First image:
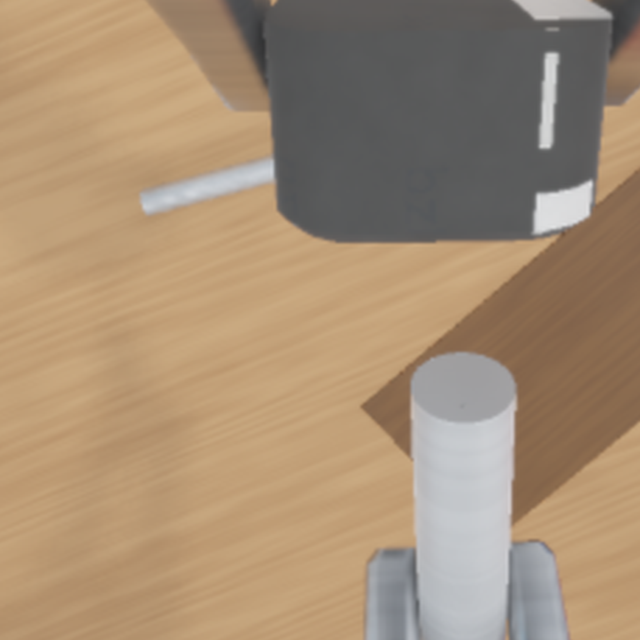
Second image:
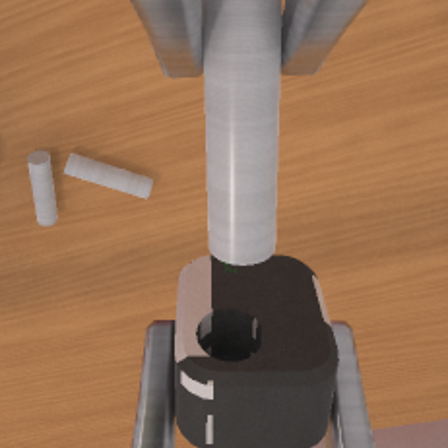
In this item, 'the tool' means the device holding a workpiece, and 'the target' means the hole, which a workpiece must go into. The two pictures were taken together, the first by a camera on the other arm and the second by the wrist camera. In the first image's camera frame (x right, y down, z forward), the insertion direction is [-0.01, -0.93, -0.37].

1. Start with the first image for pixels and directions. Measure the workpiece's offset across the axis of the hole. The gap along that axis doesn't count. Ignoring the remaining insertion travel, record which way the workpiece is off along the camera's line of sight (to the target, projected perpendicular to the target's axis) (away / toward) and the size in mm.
Toward, 1 mm
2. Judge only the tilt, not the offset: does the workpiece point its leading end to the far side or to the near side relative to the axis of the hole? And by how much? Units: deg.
near side, 5°
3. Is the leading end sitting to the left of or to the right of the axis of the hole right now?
left
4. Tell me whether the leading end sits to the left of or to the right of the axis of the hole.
left
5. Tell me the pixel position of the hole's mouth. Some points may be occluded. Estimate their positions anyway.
[481, 205]
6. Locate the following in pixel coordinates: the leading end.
[462, 385]
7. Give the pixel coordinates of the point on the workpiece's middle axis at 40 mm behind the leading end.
[462, 613]
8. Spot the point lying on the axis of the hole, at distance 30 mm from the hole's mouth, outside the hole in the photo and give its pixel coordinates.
[473, 436]
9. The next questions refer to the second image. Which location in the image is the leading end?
[241, 244]
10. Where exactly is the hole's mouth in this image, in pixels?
[229, 333]
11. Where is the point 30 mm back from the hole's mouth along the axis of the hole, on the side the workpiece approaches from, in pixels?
[234, 206]
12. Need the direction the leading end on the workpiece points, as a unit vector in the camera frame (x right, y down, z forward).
[0.02, 0.94, 0.35]
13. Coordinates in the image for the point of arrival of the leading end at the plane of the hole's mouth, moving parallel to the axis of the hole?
[237, 336]
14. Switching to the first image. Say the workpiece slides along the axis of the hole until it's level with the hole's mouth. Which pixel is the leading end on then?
[468, 207]
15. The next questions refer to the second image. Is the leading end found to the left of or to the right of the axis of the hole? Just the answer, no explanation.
right
